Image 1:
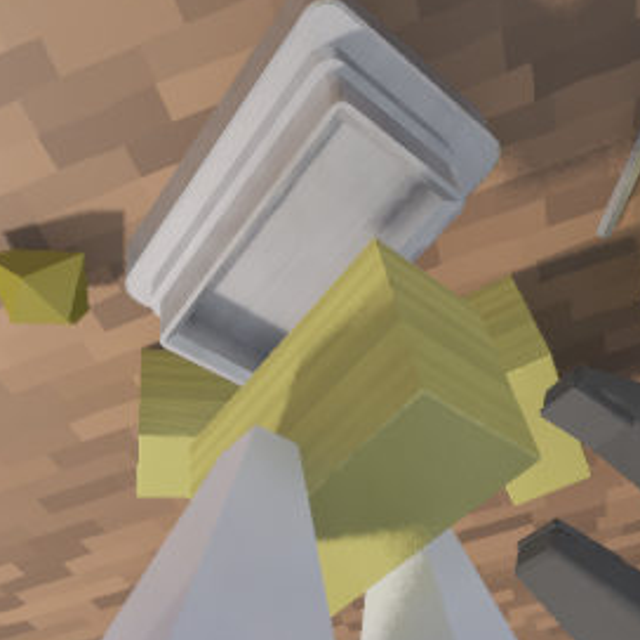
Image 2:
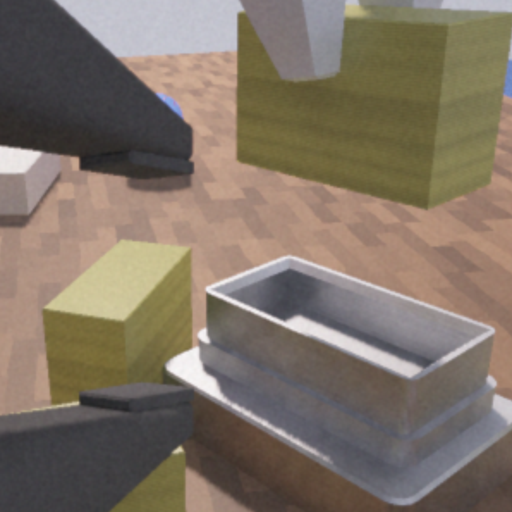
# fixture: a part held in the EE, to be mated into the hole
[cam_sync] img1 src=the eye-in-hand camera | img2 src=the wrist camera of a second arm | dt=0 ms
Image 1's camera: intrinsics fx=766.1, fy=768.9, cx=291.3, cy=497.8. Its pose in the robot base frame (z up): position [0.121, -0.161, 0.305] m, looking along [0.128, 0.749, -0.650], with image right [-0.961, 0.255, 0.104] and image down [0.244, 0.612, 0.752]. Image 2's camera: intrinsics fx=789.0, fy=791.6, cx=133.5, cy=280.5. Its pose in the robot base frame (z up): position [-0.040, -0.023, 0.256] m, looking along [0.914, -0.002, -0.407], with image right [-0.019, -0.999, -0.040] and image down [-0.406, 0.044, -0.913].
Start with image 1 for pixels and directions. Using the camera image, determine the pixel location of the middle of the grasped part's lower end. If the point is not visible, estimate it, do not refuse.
(324, 380)
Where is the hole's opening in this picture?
(304, 276)
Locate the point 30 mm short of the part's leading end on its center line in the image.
(350, 514)
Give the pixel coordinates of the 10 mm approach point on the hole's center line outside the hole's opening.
(310, 305)
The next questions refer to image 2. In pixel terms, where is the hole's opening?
(340, 308)
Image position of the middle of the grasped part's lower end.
(354, 173)
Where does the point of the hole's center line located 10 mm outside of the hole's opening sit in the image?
(343, 269)
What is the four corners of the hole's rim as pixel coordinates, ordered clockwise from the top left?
(220, 289), (290, 261), (477, 329), (408, 370)
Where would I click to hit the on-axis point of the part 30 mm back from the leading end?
(364, 31)
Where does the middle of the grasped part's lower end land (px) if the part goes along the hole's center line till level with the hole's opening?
(344, 307)
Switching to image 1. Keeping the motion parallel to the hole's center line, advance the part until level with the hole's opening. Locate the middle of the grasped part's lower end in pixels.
(302, 272)
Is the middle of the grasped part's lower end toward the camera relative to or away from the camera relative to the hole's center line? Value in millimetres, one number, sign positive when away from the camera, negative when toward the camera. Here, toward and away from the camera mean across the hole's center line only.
-0.9
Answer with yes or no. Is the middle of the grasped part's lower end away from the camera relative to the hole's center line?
No
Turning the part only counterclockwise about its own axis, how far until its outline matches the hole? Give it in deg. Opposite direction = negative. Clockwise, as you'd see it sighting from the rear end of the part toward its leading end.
0
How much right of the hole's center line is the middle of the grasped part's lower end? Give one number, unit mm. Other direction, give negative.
-0.2
